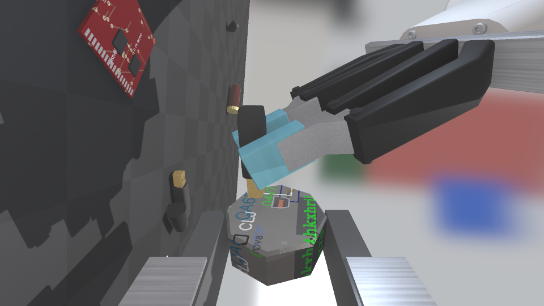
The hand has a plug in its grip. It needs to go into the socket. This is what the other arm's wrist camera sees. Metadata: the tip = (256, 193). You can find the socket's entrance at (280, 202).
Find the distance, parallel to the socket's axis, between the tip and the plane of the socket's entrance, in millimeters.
4.0 mm

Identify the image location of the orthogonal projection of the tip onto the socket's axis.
(280, 195)

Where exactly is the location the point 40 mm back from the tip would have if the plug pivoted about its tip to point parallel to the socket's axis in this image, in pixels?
(252, 119)

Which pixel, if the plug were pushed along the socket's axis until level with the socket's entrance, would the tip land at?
(257, 200)

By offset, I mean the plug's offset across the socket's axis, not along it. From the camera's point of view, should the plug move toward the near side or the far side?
Toward the near side.

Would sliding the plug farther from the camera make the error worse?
Yes

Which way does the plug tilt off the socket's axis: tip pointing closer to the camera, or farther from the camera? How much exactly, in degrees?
farther, 1°

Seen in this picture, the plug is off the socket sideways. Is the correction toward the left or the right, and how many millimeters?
Toward the right, 12.4 mm

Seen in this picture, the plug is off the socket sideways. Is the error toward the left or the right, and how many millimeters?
Toward the left, 12.4 mm
